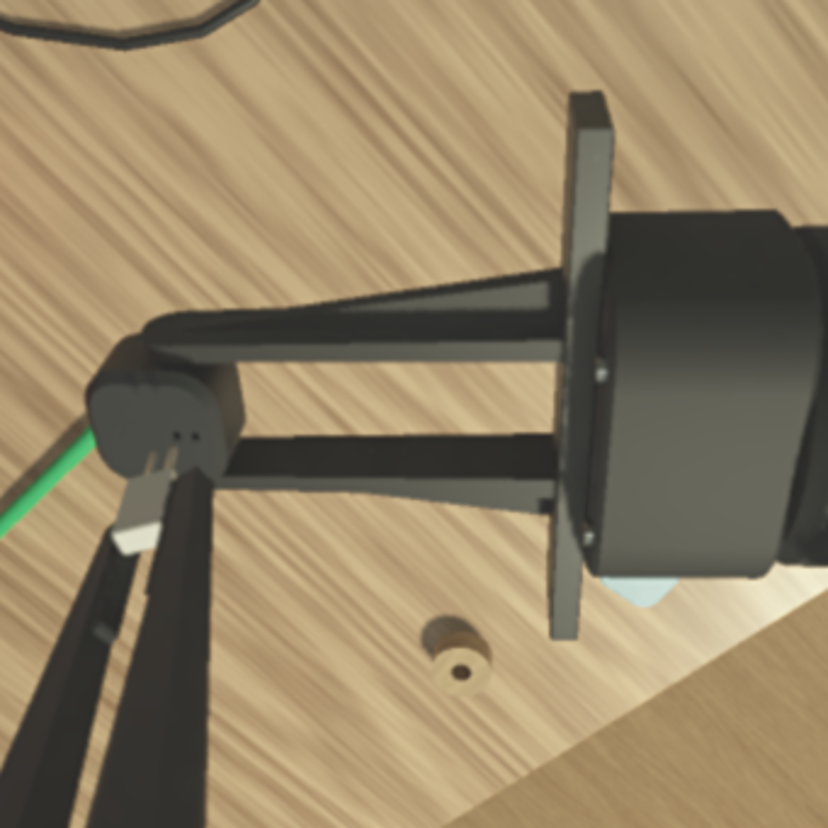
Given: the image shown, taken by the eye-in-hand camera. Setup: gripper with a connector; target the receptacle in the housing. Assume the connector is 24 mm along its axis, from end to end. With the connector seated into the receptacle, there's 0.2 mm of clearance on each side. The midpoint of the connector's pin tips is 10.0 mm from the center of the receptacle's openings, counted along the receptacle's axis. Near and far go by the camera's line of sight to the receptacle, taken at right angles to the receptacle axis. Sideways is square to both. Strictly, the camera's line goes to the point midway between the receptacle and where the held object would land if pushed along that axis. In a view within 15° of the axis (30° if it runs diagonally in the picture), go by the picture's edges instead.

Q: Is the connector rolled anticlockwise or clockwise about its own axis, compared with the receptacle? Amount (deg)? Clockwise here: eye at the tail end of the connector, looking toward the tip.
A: Hard to tell from this view: somewhere between 0 deg and 30 deg anticlockwise. A closer look or another angle would help.
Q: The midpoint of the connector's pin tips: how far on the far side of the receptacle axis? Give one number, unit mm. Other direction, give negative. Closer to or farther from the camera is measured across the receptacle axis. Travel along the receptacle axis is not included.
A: -3
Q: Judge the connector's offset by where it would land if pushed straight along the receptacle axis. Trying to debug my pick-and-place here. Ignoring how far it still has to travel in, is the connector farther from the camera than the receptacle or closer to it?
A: Closer
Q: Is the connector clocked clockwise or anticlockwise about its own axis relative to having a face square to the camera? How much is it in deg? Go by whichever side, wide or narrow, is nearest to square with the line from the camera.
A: Unclear from this view: somewhere between 32 deg anticlockwise and 61 deg anticlockwise. A closer look or another angle would help.
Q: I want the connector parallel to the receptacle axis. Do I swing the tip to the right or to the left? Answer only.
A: Right
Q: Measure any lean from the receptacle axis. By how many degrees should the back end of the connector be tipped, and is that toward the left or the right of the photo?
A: 8°, toward the left.
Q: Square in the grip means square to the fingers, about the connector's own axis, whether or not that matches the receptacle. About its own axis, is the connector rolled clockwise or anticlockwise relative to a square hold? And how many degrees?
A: Hard to tell from this view: probably between 34 deg clockwise and 5 deg clockwise. I'd look again from closer, or from another side.
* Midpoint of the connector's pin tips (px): [164, 451]
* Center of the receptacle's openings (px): [185, 436]
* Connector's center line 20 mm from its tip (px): [145, 523]
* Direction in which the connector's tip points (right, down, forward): [-0.04, -0.61, 0.79]
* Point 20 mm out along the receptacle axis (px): [150, 502]
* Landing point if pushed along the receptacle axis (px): [181, 420]
